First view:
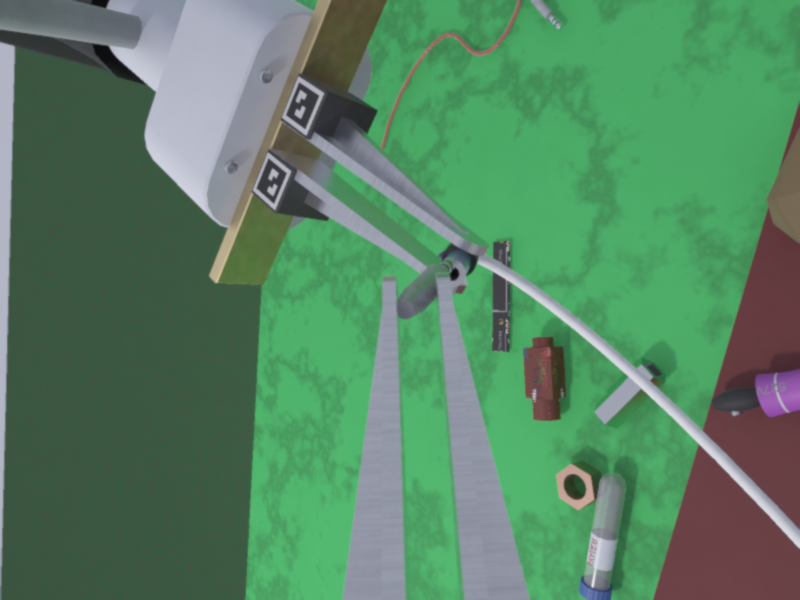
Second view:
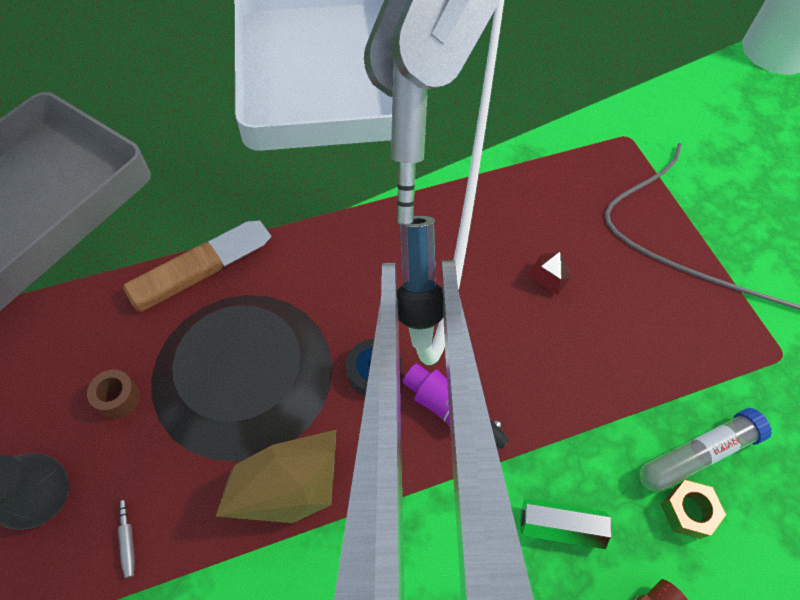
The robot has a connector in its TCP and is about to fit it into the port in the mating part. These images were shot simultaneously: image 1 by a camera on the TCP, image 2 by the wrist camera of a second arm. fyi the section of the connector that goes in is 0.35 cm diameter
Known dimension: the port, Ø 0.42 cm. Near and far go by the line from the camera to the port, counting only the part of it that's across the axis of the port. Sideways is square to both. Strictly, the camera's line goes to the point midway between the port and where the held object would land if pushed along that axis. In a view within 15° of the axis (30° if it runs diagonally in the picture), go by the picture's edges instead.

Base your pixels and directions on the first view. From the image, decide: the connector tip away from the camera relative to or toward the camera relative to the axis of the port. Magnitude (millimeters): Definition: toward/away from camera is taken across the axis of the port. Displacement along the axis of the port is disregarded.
Toward, 2.5 mm
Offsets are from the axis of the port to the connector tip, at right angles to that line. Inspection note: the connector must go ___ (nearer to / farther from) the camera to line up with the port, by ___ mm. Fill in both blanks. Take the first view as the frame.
Farther from, 2.5 mm
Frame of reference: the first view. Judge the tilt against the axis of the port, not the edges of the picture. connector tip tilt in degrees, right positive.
4.3
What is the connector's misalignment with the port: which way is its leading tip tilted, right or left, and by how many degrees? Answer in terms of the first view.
Right, 4.3 degrees
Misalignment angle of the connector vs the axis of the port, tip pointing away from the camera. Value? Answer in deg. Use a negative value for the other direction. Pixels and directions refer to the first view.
-5.2
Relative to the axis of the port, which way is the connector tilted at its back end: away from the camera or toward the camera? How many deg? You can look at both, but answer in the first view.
Away, 5.2°
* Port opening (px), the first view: x=451, y=273
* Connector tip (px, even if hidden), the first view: x=450, y=262
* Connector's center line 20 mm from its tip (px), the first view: x=430, y=283
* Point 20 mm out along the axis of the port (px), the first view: x=440, y=292
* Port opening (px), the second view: x=416, y=221
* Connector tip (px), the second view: x=404, y=223
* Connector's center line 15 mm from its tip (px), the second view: x=407, y=153
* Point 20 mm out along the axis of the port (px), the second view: x=412, y=125
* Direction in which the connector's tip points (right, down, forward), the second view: [-0.04, 0.88, 0.48]
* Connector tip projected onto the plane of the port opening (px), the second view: x=404, y=224
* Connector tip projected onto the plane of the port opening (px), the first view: x=450, y=262
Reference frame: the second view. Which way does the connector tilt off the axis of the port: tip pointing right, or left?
Left
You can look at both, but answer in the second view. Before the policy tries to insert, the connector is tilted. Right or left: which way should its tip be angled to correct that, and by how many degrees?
Right, 5.0 degrees
